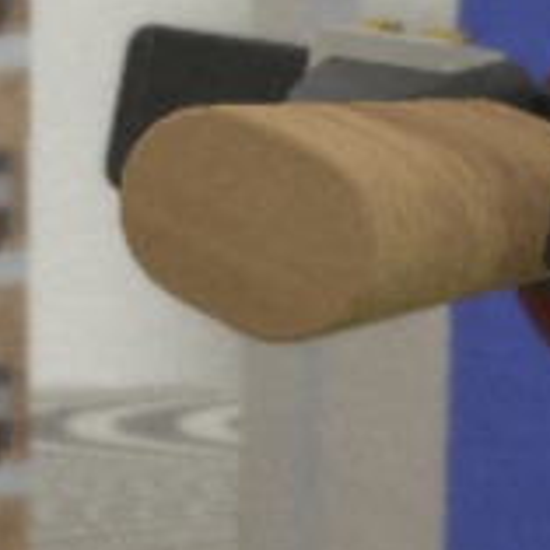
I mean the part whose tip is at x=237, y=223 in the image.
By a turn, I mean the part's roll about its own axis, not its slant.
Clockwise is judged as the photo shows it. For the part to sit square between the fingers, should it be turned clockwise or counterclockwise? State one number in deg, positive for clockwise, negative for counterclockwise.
-13
